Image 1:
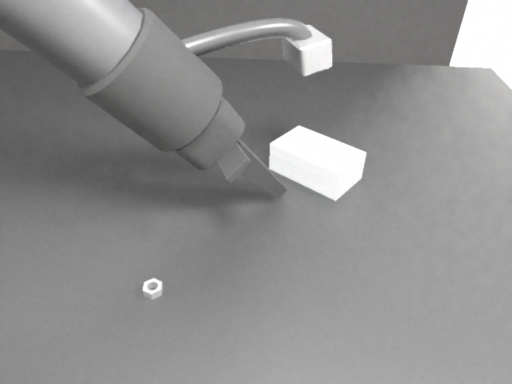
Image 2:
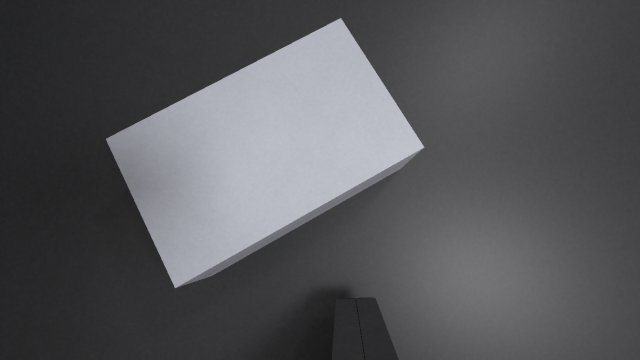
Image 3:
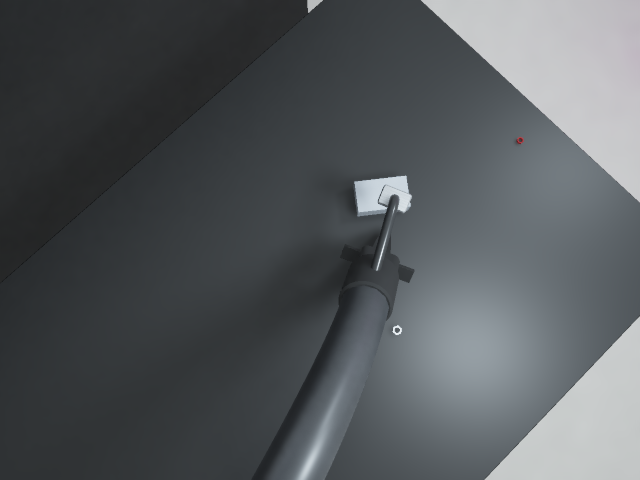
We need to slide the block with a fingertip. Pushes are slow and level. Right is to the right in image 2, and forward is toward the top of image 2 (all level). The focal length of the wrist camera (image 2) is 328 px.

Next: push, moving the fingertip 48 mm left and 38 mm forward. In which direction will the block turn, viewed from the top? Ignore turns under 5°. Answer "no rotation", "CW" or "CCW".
CW

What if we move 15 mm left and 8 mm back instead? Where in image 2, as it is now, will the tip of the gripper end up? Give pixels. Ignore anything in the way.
(310, 331)

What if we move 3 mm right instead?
(365, 306)

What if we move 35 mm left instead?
(250, 306)

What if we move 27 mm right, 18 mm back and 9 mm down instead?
(431, 355)

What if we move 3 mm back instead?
(355, 315)

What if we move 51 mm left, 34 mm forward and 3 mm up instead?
(204, 202)
